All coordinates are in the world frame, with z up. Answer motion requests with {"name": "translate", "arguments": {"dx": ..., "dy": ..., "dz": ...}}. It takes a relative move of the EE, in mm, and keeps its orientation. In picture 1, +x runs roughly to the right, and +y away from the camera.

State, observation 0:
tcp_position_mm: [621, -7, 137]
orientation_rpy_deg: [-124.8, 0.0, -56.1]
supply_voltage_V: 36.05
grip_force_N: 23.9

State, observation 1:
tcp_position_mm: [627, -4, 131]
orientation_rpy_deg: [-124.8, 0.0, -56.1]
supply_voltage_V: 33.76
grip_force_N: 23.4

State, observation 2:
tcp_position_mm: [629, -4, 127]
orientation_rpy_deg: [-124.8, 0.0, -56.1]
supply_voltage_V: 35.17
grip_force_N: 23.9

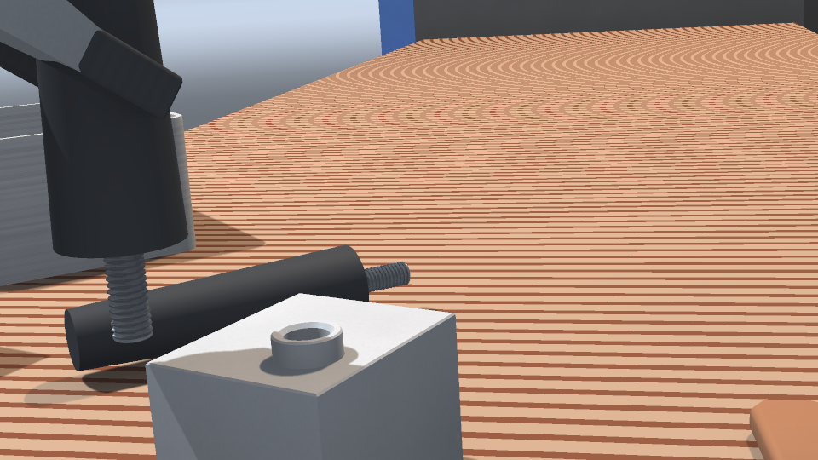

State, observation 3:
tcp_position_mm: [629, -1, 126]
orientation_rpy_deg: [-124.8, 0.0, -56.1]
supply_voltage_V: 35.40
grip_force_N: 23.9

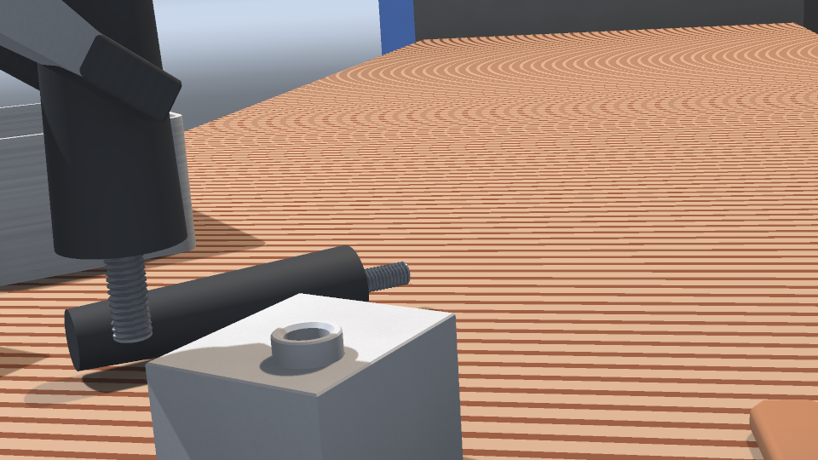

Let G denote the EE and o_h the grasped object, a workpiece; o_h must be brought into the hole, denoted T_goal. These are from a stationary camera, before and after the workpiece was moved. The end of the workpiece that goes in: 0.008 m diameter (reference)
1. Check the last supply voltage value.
35.40 V
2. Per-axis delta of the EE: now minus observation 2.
[0, 3, -1]
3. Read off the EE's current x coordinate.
629 mm
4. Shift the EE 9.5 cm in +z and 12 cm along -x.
{"name": "translate", "arguments": {"dx": -120, "dy": 0, "dz": 95}}
